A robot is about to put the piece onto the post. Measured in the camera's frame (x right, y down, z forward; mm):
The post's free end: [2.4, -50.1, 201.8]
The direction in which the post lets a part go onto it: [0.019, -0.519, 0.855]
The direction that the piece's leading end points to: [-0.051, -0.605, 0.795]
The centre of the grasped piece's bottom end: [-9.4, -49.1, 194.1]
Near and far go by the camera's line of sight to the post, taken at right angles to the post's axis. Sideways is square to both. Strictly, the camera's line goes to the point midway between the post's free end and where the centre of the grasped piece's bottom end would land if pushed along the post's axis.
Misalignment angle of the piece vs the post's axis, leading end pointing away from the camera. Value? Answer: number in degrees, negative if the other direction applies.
-5
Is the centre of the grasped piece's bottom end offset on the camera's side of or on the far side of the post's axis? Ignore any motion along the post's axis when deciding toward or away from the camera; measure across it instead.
camera's side
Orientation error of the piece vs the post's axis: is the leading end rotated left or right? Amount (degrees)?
left, 5°
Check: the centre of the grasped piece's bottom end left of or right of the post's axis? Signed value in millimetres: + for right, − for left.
-12
